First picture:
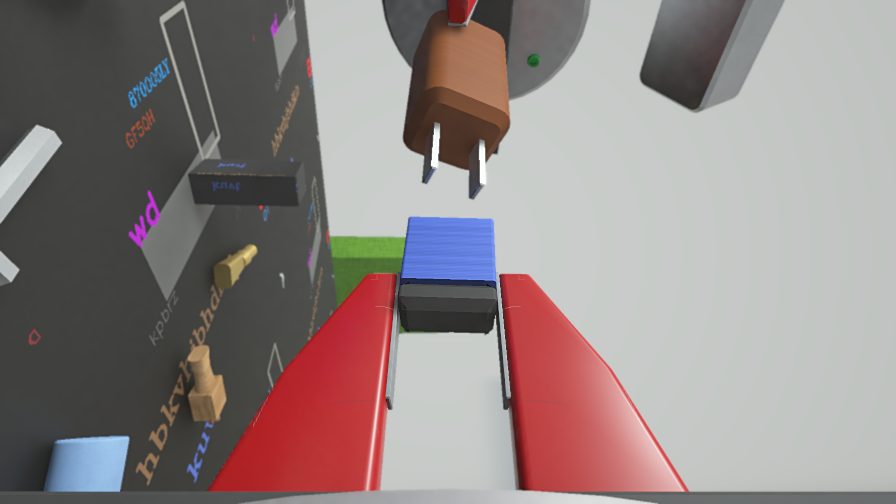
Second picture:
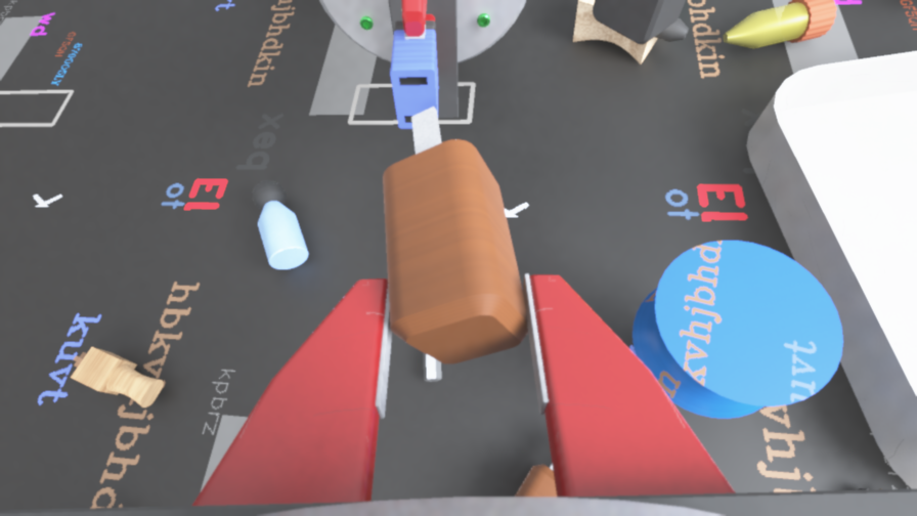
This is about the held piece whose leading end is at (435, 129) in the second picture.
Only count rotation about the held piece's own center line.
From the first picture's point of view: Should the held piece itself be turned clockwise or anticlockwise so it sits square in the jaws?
Anticlockwise
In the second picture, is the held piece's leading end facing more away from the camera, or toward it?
Away
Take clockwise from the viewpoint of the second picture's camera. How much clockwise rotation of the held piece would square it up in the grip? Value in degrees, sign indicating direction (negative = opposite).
+24
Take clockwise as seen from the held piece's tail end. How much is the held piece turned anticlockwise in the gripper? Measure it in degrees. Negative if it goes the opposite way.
+24
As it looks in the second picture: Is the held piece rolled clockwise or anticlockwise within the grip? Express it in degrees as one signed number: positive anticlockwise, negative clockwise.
+24
